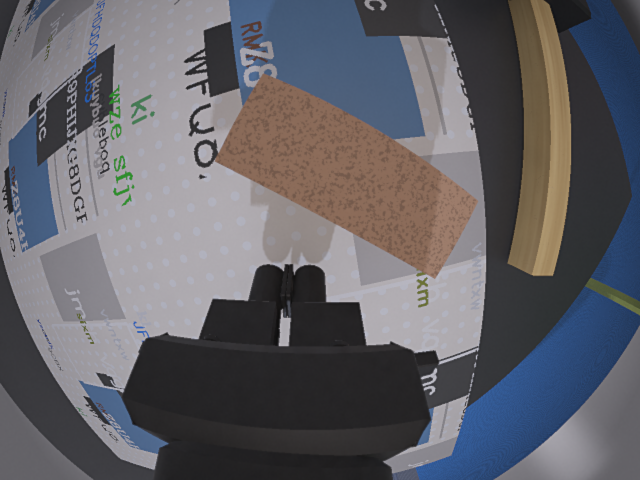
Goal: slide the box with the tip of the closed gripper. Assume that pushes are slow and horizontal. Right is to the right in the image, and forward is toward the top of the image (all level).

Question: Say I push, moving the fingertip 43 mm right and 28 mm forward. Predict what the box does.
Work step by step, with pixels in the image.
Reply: The push goes from (289, 275) to (387, 213).
In the image, it goes mostly right.
The center of mass is at (347, 178). Projected to the push's height, it's at (342, 178).
The push's line passes below the center of mass.
Pushing right, below the center of mass, turns it counterclockwise.
Answer: It slides, and turns counterclockwise by about 25° (seen from above).
